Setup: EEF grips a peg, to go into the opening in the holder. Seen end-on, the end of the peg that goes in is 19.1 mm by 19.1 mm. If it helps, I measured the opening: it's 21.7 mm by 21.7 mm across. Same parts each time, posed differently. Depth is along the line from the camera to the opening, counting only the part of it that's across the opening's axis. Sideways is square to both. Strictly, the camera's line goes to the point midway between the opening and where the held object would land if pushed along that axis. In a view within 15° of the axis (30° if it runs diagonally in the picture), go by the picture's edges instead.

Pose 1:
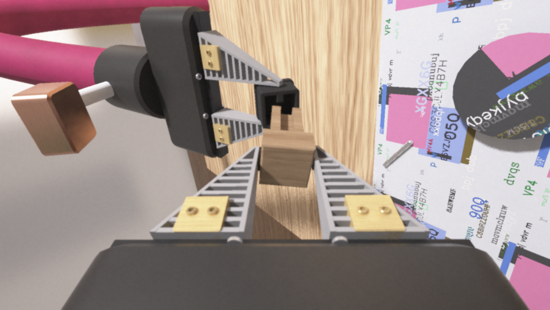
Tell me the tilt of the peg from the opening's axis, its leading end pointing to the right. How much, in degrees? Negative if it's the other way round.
14
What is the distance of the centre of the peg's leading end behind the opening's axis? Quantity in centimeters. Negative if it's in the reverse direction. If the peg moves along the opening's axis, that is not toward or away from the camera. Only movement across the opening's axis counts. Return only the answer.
0.2
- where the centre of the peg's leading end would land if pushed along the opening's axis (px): (281, 112)
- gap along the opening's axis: 1.3 cm

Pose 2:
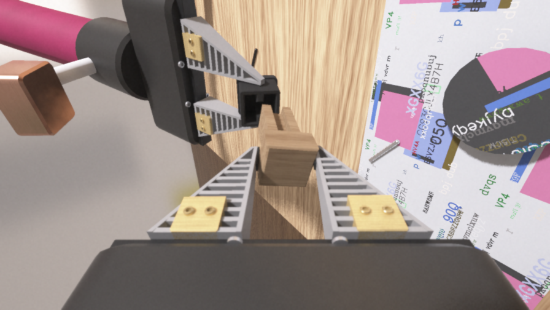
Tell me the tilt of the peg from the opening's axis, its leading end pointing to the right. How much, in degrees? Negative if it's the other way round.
0
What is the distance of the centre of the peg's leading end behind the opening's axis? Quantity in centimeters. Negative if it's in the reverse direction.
0.3
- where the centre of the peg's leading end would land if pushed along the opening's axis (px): (271, 109)
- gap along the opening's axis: 1.3 cm

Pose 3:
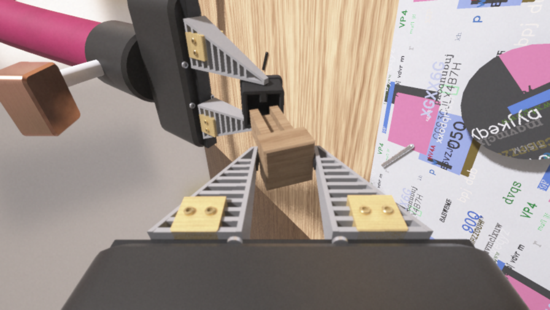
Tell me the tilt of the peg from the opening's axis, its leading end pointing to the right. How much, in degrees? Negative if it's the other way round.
-11
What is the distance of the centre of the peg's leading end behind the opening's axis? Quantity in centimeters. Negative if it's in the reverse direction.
0.5
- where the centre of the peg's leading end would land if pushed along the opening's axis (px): (263, 116)
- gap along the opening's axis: 0.6 cm

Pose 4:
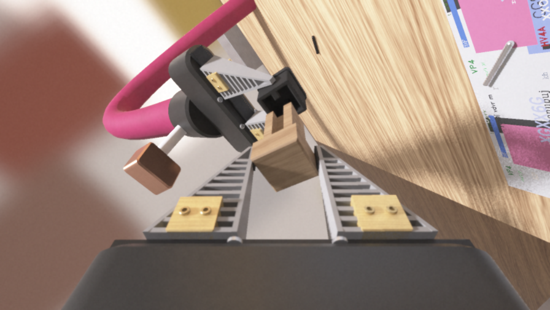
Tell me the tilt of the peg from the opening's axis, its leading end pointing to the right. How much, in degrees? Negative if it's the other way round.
0
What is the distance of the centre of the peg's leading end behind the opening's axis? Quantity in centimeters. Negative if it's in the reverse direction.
0.2
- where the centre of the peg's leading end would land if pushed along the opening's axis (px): (284, 106)
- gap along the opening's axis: 2.0 cm

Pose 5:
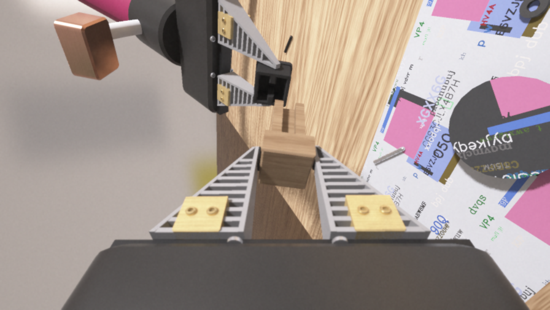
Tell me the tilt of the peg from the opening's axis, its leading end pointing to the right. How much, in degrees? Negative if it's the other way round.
1
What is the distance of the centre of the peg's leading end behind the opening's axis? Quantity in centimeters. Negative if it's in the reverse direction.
-0.4
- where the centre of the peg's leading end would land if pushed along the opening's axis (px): (287, 85)
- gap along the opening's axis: 4.3 cm

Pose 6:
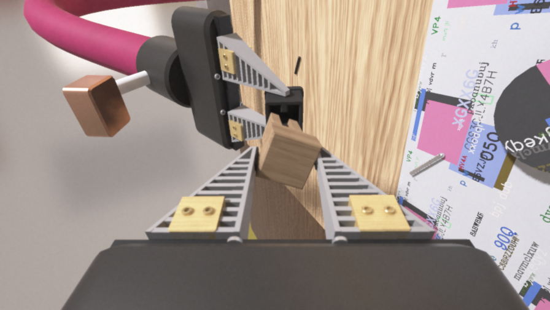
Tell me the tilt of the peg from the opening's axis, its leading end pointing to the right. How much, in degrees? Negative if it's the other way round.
-6
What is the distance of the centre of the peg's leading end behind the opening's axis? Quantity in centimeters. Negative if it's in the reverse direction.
0.0
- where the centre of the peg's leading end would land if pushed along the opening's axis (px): (279, 119)
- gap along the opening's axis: 1.6 cm

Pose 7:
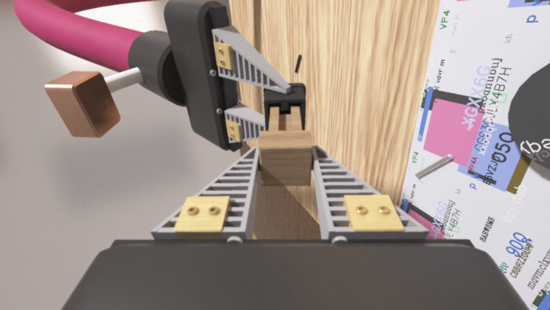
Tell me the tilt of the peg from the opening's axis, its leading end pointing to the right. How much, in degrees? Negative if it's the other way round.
0
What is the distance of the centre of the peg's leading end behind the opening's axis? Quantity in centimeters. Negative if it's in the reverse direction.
0.0
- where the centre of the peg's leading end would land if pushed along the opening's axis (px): (285, 118)
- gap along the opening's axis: 0.2 cm

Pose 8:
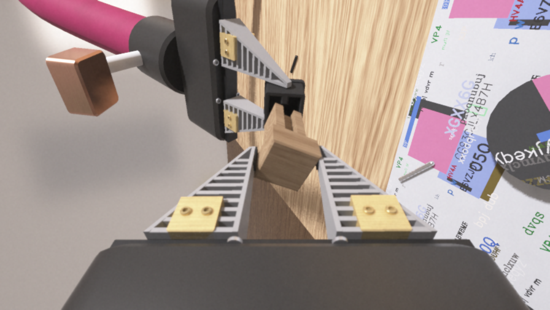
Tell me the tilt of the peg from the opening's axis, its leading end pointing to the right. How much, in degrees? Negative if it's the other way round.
-2
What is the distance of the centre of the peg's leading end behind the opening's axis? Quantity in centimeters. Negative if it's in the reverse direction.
0.0
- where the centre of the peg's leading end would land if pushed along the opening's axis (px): (282, 112)
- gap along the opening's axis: 1.2 cm
